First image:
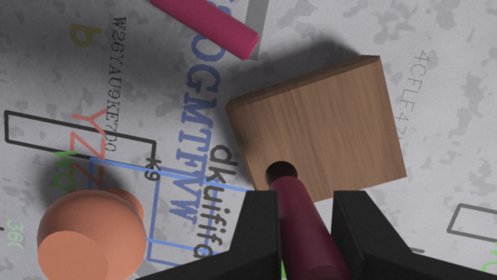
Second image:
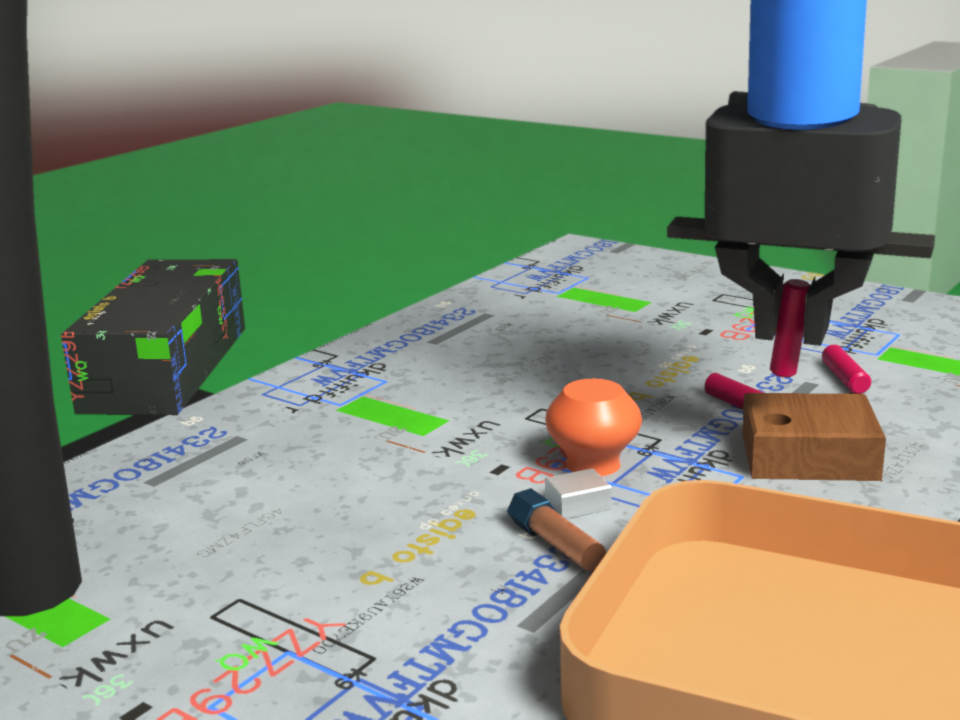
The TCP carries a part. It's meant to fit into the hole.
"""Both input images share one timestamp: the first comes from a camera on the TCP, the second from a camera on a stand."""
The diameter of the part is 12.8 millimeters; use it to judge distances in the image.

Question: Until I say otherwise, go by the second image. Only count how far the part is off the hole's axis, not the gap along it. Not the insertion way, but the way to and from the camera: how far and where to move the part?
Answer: 3.6 mm closer to the camera

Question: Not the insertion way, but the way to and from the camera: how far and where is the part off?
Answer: 3.6 mm too far from the camera

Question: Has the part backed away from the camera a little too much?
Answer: Yes

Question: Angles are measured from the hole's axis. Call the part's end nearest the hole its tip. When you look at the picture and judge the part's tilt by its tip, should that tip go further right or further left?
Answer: The tip should go further right.

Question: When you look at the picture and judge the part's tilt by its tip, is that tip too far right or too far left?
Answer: The tip is too far left.

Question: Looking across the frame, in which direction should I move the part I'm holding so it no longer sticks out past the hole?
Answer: To the left.

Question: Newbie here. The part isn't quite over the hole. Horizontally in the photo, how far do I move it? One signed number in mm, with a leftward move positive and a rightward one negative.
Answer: +1.1 mm
